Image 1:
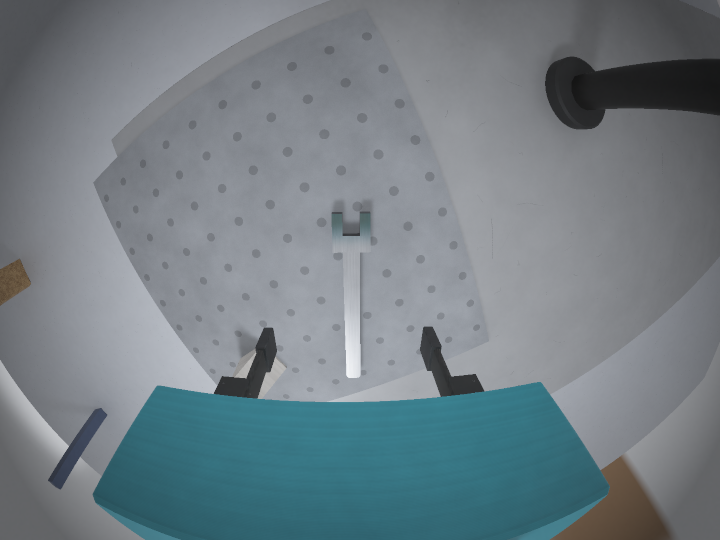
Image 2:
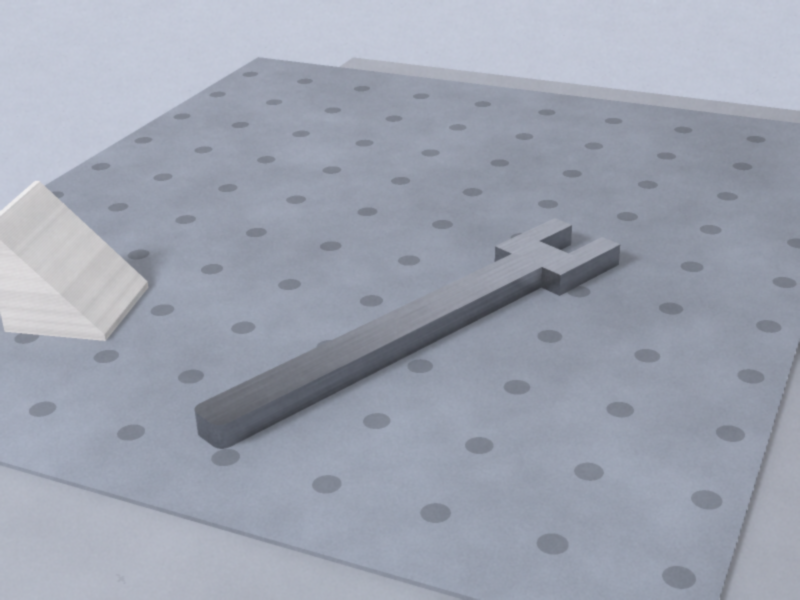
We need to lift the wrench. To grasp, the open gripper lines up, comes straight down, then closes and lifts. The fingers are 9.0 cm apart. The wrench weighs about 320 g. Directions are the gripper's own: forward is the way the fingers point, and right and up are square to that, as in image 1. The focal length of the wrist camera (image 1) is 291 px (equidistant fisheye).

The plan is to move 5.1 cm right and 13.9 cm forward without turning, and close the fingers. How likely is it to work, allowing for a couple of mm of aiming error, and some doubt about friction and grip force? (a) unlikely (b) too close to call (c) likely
a
